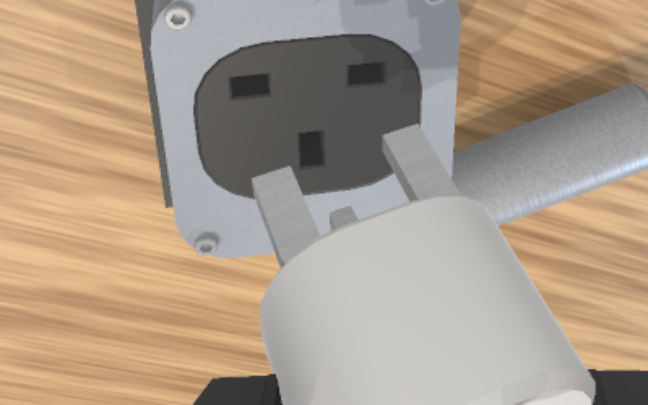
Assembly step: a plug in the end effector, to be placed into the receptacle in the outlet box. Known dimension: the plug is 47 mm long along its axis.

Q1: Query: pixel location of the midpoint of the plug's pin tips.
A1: (338, 194)

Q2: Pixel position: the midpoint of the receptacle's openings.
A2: (310, 120)

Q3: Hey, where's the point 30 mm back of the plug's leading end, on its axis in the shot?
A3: (414, 356)

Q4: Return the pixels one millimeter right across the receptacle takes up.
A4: 5.2

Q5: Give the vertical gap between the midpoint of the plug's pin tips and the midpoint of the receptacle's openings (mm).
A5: 24.1 mm

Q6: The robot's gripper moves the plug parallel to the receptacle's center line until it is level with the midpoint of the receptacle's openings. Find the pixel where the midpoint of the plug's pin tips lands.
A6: (321, 102)

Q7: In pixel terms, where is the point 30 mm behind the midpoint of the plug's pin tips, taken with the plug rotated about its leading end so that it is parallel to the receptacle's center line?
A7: (368, 353)

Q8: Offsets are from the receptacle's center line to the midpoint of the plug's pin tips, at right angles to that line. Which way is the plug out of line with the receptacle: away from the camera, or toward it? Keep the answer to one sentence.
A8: It is out of line toward the camera.

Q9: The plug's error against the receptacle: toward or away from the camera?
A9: Toward

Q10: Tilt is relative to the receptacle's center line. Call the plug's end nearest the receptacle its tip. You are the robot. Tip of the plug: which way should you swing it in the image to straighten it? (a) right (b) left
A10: a

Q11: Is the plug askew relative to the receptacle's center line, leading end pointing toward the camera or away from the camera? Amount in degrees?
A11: Toward, 8.1°

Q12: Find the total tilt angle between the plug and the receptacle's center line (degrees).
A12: 14.6°
